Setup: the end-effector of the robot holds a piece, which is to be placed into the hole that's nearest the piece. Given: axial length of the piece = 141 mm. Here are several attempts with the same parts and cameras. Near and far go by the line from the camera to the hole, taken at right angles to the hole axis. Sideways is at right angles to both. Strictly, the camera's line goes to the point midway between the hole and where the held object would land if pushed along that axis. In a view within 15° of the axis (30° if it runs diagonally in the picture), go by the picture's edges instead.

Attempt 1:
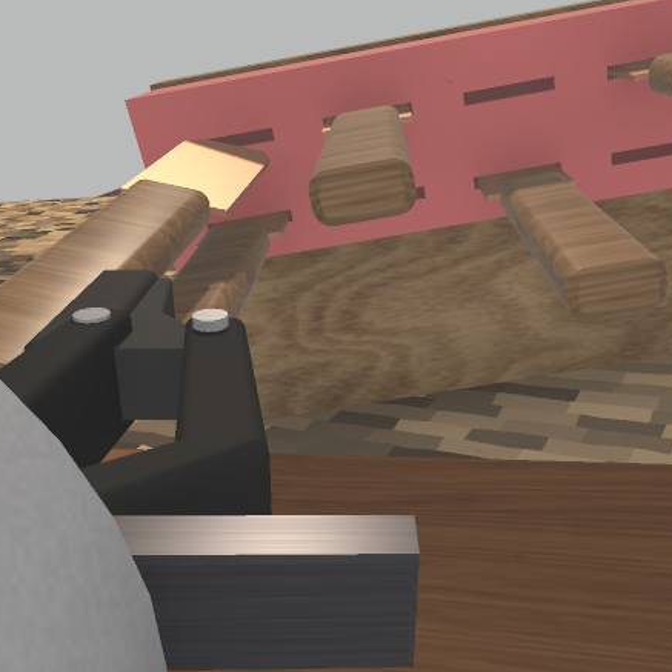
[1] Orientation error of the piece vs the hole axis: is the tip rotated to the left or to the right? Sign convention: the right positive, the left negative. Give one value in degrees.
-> 5.4
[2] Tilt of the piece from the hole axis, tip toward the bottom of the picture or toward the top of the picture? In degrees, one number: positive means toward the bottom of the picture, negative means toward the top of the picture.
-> -4.4
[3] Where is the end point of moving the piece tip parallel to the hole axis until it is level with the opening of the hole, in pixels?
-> [237, 143]
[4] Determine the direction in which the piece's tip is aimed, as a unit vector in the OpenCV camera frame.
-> [0.08, -0.47, 0.88]
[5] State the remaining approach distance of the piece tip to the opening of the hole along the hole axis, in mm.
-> Hard to tell when looking along the axis: about 0 to 24 mm. A look from the side would help.

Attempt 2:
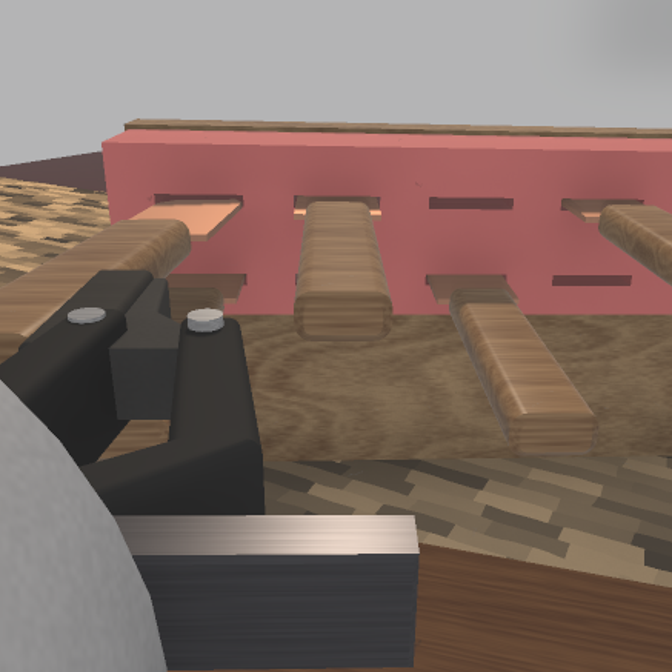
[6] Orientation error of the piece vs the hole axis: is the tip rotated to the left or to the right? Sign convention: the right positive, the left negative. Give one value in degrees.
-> 4.1
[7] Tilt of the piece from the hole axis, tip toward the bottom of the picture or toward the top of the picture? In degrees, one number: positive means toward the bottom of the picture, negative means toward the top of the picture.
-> 2.2
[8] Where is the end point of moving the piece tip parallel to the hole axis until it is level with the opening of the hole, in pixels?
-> [207, 199]
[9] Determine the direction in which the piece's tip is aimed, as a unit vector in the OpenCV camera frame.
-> [0.00, -0.34, 0.94]
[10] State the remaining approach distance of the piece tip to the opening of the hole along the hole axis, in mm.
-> Hard to tell when looking along the axis: about 0 to 21 mm. A look from the side would help.

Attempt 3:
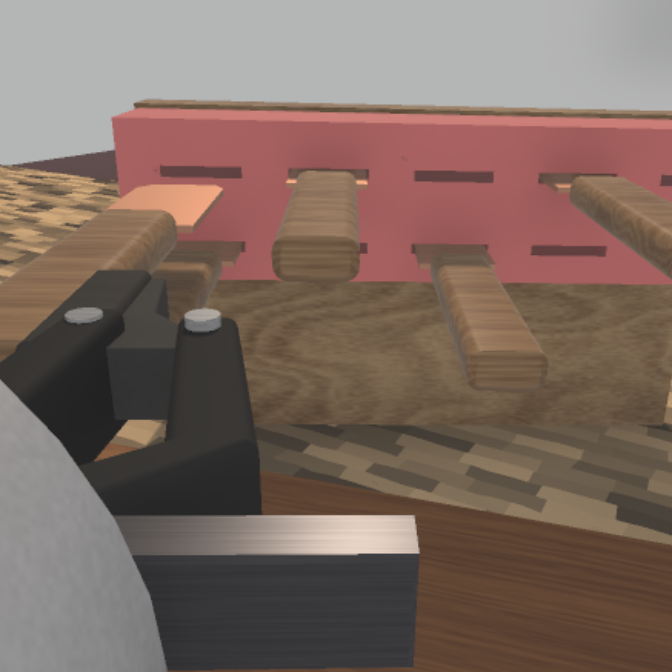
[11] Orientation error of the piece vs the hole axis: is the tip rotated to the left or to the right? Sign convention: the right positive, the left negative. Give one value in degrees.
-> 0.0
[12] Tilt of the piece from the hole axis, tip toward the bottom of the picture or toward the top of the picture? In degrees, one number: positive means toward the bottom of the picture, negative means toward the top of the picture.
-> 0.0
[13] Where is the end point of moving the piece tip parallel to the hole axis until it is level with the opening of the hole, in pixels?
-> [201, 172]
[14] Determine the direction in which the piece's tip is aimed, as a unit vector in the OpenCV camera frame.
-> [-0.04, -0.38, 0.92]
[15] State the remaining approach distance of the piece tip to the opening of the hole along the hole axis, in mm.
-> Hard to tell when looking along the axis: about 17 to 45 mm. A look from the side would help.

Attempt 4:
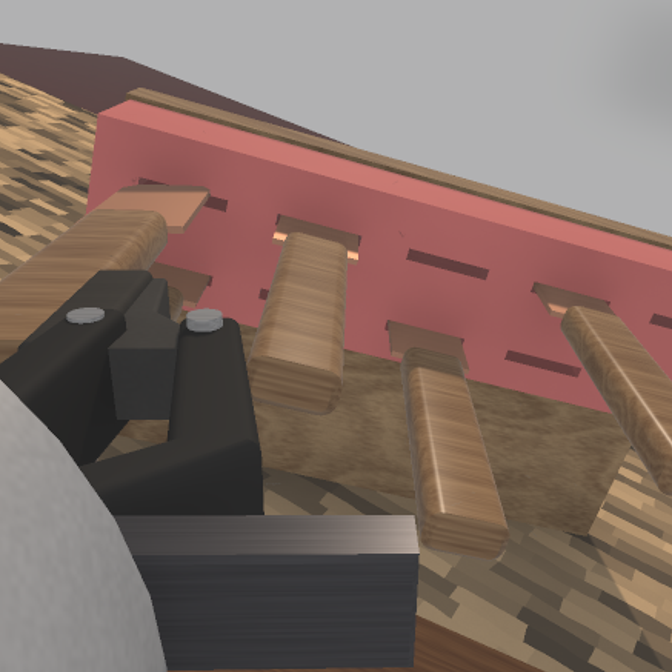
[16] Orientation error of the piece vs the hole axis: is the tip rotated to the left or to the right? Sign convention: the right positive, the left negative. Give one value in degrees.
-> -2.6
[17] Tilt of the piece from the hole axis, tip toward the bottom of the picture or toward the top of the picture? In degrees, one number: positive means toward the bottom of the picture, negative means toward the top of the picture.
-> 2.4
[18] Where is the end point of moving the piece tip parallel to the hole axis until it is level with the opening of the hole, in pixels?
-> [172, 186]
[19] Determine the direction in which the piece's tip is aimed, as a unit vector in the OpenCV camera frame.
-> [-0.07, -0.38, 0.92]
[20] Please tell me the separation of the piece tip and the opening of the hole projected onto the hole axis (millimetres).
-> 1 mm

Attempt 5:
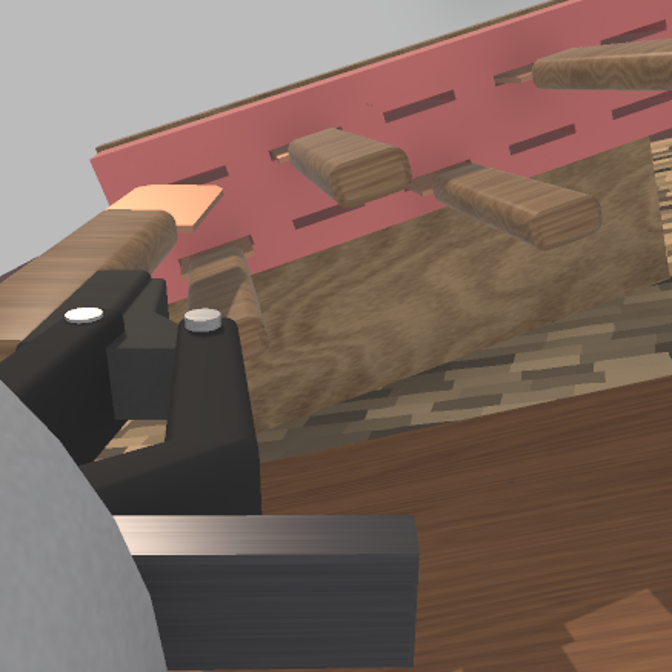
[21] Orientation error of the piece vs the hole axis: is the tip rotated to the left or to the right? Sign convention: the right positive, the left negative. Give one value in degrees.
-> 10.9
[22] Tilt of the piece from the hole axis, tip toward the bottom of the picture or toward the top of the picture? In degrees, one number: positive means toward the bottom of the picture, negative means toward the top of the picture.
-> -3.3
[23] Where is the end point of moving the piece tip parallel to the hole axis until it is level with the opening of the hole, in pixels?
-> [186, 174]
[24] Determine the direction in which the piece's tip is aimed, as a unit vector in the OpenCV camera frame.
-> [-0.04, -0.38, 0.92]
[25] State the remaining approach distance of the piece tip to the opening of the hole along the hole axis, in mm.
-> Hard to tell when looking along the axis: about 22 to 51 mm. A look from the side would help.

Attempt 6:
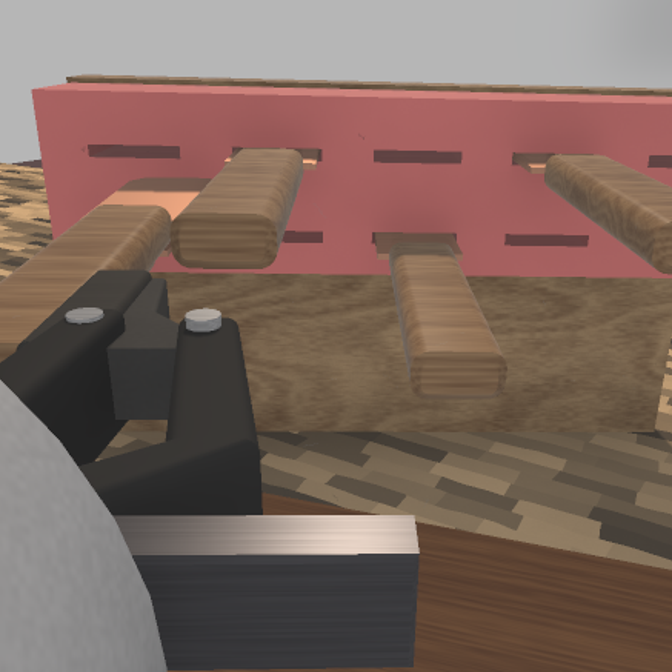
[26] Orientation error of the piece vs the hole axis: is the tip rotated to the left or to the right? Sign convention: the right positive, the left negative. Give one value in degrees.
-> -0.8
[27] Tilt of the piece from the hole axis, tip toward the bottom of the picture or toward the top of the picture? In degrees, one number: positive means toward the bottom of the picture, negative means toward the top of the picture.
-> -1.1
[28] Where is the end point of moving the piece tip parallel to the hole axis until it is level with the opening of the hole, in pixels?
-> [180, 178]
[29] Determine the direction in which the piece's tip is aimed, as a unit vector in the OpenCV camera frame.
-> [-0.06, -0.40, 0.92]
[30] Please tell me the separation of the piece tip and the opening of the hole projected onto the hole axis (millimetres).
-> 2 mm

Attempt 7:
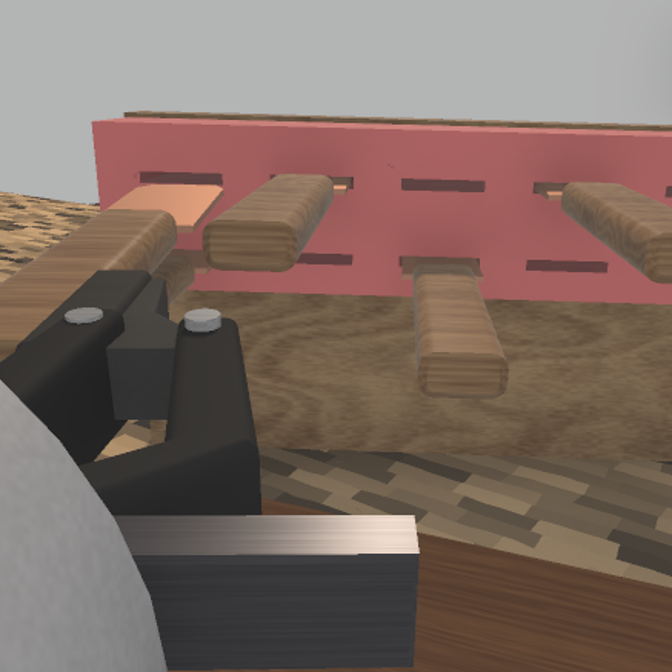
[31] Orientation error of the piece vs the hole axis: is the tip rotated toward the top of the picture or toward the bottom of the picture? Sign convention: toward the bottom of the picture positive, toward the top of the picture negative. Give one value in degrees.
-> -4.6
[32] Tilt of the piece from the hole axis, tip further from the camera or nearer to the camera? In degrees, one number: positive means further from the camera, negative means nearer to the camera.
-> 2.3
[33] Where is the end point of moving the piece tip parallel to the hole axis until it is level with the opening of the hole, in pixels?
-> [200, 179]
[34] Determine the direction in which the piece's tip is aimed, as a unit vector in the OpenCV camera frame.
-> [-0.04, -0.38, 0.92]
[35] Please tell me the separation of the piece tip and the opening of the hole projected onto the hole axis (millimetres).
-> 18 mm
